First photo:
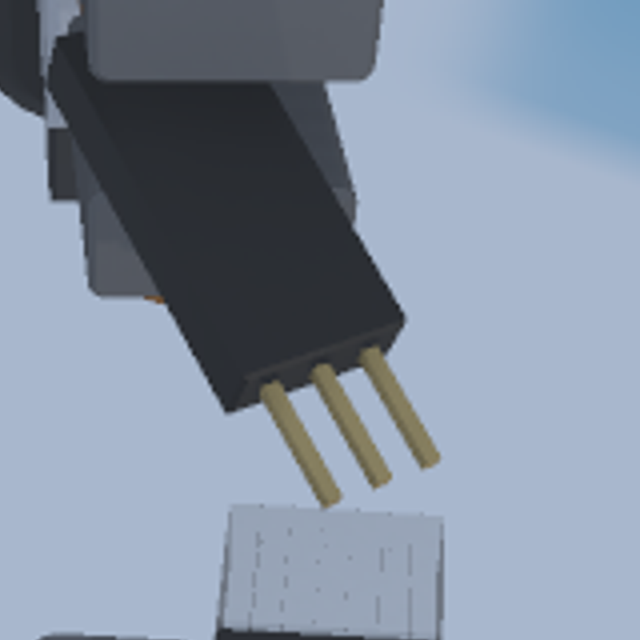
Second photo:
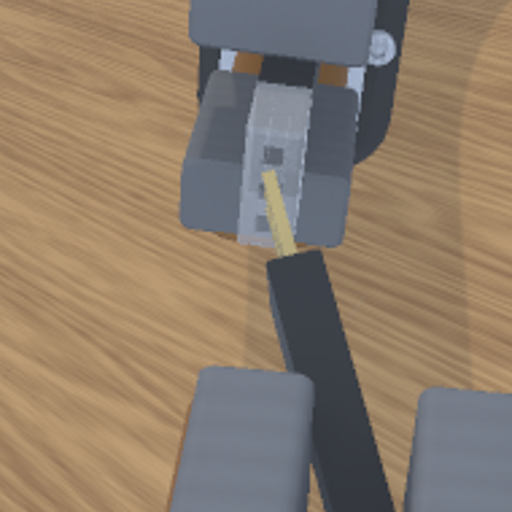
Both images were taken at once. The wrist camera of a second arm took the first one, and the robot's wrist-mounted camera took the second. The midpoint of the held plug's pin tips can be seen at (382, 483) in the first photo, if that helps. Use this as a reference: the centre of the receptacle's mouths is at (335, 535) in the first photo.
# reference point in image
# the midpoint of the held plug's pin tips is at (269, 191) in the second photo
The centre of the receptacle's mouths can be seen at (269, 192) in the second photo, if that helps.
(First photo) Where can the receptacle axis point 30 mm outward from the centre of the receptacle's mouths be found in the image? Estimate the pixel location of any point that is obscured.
(355, 211)

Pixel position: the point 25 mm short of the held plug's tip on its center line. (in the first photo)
(190, 143)

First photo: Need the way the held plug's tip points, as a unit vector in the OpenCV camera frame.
[0.47, 0.85, -0.23]

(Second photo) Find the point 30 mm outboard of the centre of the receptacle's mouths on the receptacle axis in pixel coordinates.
(227, 412)

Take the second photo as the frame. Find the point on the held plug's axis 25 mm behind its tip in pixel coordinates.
(347, 472)

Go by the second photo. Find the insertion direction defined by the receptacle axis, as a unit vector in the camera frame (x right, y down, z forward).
[0.02, -0.60, 0.80]

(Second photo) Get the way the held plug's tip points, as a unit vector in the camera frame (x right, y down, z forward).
[-0.27, -0.92, 0.28]

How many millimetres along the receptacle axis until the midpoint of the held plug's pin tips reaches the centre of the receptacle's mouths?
4.2 mm

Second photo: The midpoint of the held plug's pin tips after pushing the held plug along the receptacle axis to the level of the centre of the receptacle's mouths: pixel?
(274, 167)

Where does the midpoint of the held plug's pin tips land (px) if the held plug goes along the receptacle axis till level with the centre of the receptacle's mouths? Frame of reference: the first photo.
(380, 535)

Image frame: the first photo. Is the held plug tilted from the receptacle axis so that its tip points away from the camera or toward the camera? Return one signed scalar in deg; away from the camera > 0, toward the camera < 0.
+26

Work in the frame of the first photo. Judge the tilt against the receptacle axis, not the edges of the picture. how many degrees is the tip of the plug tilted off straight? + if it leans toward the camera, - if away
-26°

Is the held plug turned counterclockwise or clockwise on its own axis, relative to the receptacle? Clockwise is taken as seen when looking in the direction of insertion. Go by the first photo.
counterclockwise

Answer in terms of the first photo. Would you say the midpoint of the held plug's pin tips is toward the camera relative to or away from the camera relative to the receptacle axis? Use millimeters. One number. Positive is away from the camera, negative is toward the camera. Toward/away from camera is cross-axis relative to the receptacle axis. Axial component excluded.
-0.2

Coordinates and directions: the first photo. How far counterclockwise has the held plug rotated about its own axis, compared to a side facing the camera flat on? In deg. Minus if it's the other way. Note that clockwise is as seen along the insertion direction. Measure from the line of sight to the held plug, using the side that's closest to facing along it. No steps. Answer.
+28

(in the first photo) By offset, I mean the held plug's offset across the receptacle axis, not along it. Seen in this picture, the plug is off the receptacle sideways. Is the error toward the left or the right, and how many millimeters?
Toward the right, 2.6 mm

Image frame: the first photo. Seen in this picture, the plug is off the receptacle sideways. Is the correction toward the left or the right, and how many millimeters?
Toward the left, 2.6 mm

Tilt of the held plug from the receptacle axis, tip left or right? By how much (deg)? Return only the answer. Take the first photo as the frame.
right, 31 degrees

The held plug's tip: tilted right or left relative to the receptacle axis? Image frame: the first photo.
right

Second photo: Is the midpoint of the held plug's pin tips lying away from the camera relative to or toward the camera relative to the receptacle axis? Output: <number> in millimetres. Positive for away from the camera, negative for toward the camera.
-2.6
